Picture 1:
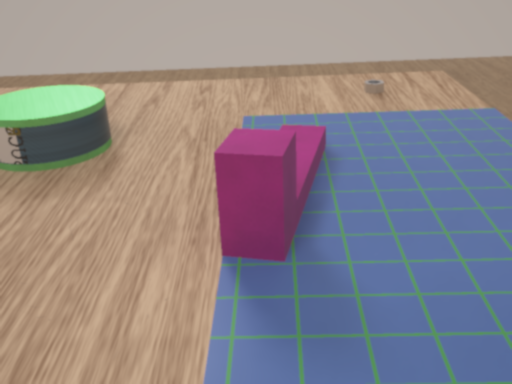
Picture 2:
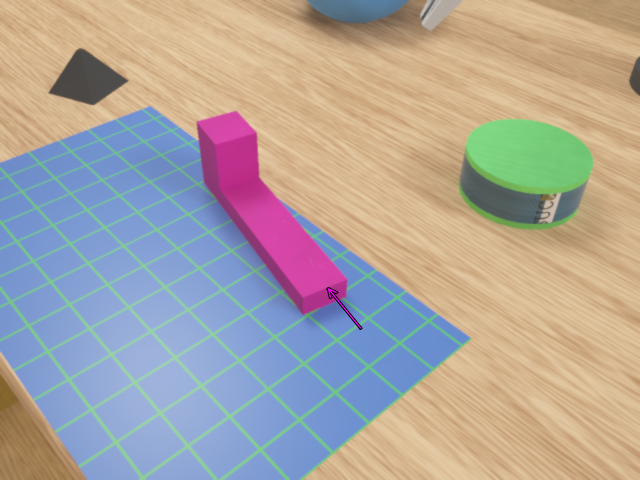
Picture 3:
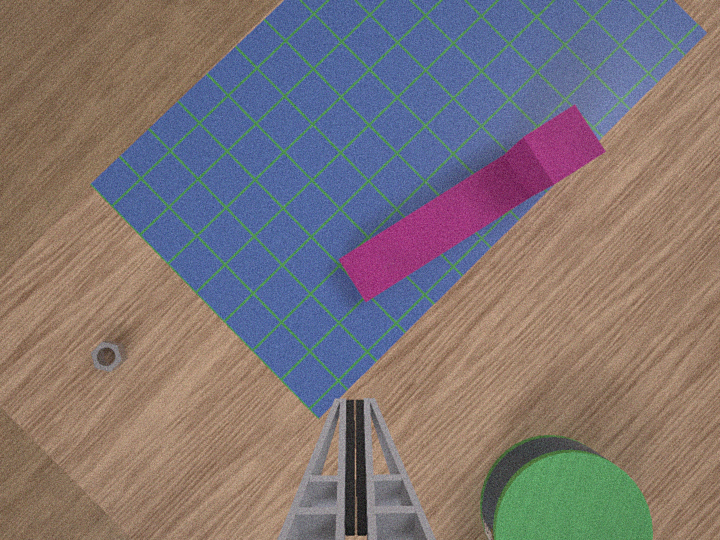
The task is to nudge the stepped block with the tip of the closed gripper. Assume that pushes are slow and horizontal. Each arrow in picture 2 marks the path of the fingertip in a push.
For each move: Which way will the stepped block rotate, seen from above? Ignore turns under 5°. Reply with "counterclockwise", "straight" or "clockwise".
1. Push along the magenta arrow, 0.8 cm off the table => straight
